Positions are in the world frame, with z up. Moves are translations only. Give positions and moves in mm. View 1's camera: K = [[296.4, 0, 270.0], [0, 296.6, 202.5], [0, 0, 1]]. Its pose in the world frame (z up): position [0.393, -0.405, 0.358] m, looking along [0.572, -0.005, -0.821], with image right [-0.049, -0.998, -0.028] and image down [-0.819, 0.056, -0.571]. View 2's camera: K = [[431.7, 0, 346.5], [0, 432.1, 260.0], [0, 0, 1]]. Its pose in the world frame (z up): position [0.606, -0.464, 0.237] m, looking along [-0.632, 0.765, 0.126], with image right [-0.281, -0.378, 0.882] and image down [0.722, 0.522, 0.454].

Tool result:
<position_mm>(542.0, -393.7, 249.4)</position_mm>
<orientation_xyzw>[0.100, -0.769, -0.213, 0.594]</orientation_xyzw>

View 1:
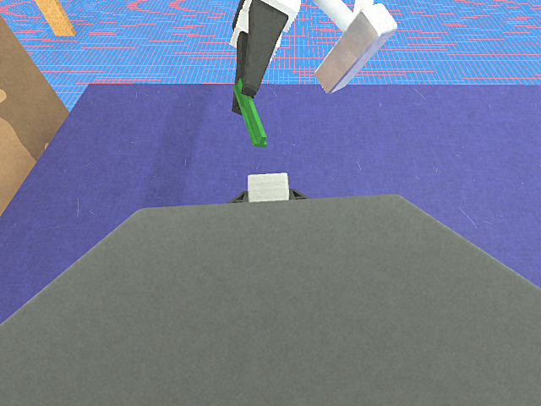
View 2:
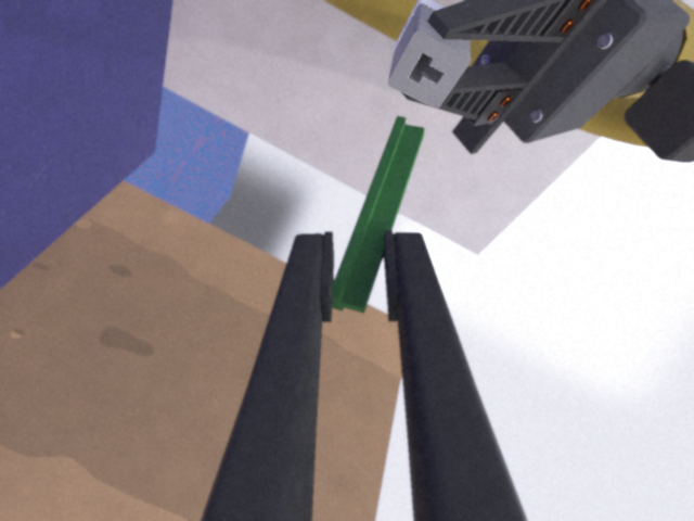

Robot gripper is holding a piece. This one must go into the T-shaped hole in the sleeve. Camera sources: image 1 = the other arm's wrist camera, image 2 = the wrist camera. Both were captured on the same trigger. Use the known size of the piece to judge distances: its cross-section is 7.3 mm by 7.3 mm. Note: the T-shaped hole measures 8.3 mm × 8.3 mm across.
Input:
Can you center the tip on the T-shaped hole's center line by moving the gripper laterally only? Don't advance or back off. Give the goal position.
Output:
(541.7, -395.6, 251.8)

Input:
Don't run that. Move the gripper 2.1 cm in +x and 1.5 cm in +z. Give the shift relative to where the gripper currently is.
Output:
(21.0, 0.0, 15.0)
